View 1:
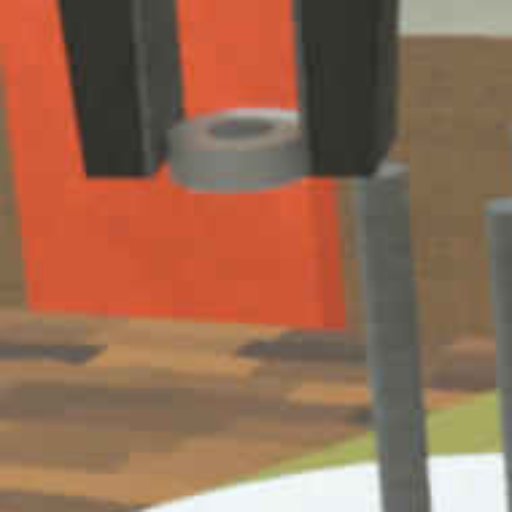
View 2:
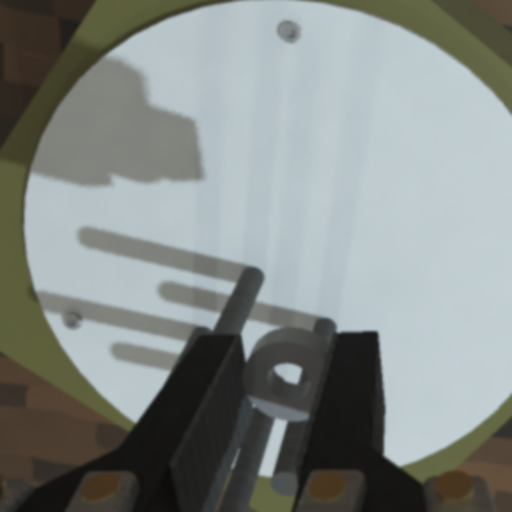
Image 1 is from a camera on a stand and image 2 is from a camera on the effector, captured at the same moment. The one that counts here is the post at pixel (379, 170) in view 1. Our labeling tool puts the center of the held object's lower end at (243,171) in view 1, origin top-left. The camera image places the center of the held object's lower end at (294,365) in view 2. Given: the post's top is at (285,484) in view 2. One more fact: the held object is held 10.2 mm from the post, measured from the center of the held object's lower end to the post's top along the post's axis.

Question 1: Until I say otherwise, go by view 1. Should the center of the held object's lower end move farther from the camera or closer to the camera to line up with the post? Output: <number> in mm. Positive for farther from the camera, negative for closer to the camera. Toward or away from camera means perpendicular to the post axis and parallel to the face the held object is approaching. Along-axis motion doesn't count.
34.1
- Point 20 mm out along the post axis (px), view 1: (366,7)
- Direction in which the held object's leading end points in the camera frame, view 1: [0.06, 0.95, 0.29]
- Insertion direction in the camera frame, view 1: [0.08, 0.96, 0.26]
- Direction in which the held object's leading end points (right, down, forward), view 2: [0.07, -0.32, 0.94]
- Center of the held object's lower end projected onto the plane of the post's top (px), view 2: (304,332)
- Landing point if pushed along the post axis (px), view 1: (251,261)
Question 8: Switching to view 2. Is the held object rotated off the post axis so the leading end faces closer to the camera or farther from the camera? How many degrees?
Farther, 1 degree
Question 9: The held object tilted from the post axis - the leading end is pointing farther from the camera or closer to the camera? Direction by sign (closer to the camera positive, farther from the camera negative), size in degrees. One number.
-1
